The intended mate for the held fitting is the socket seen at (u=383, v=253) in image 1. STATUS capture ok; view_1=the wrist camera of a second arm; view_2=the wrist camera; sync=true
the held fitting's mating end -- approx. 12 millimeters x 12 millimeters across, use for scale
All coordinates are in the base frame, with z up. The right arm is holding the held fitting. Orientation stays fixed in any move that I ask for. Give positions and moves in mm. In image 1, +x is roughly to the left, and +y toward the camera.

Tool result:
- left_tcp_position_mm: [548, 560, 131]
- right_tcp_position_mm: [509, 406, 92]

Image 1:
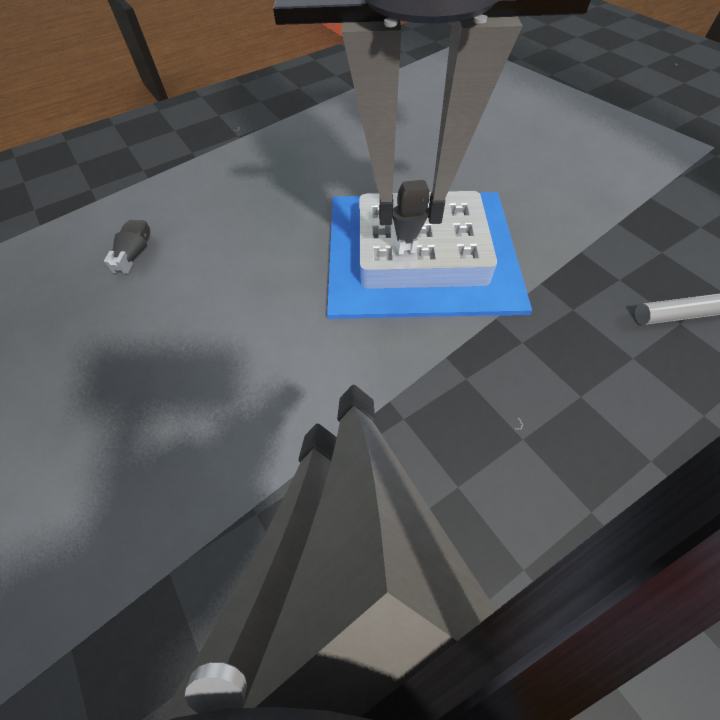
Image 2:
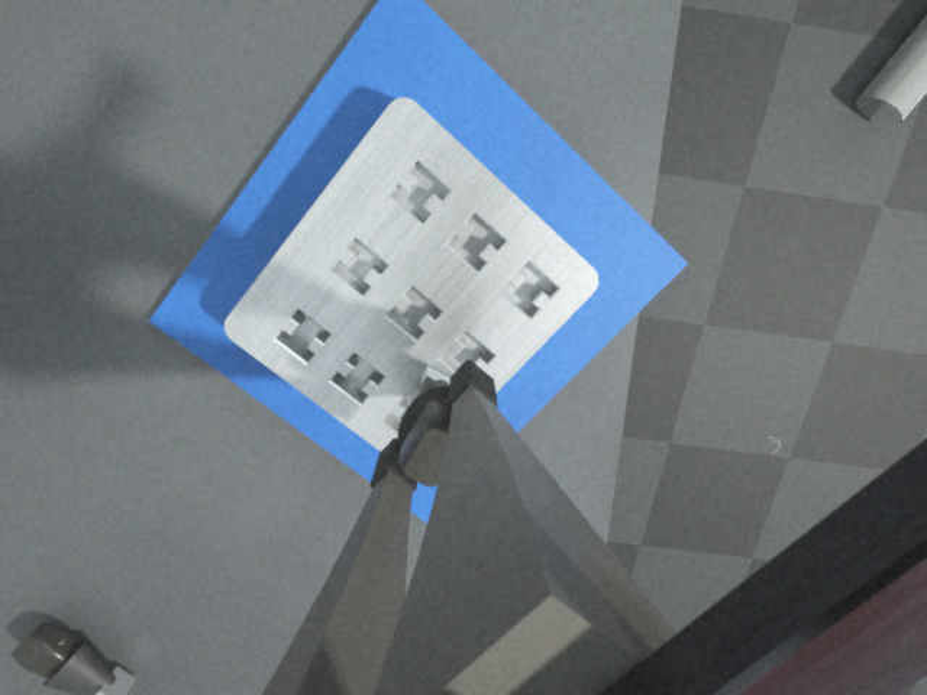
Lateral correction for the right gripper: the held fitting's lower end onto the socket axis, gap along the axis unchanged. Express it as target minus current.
[15, 1, 0]
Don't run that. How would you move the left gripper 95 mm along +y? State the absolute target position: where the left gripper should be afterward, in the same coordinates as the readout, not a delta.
[548, 655, 131]
